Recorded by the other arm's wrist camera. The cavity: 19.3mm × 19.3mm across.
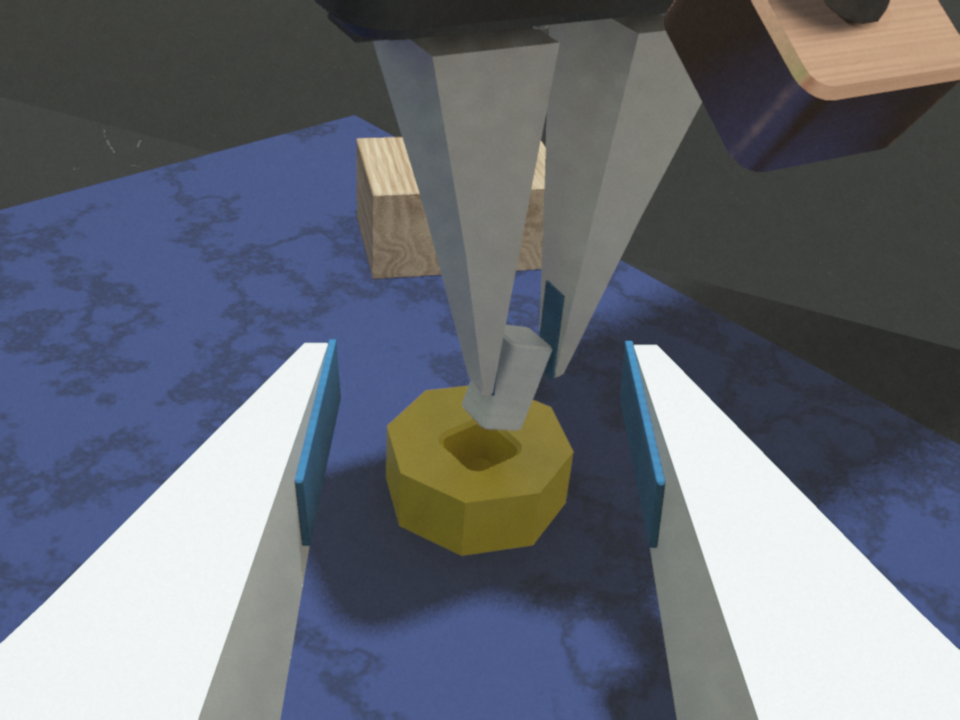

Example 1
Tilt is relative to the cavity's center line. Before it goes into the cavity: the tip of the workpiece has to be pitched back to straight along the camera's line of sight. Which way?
Away from the lens
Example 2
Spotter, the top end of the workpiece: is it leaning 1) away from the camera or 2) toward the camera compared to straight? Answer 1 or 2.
1
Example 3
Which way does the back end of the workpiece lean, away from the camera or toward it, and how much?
Away from the camera, 15 degrees.
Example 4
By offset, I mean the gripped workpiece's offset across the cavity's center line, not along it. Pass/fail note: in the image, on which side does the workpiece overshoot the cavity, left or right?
Right
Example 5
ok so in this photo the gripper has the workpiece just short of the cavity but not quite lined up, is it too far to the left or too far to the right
too far to the right
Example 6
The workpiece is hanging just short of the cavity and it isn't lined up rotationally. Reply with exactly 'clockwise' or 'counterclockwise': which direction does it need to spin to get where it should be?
counterclockwise
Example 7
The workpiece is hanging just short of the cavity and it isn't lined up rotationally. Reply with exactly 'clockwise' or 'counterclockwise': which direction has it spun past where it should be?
clockwise
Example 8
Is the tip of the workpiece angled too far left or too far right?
Too far left
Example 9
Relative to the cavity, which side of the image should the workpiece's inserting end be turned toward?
Right
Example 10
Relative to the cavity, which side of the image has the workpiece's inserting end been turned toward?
Left
